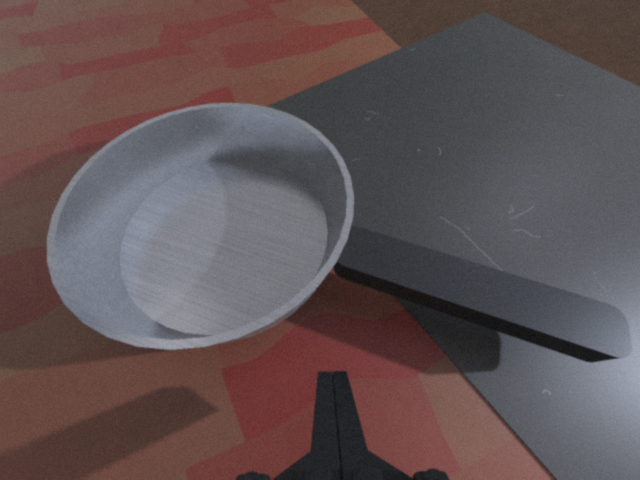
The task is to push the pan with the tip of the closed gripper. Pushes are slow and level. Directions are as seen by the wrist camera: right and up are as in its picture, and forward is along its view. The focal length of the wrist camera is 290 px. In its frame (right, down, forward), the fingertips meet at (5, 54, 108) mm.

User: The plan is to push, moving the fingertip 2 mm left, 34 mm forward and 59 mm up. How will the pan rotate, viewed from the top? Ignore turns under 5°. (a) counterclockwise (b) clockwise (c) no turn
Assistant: a

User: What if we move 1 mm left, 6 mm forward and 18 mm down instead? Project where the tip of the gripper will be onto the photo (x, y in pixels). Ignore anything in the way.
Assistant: (329, 426)
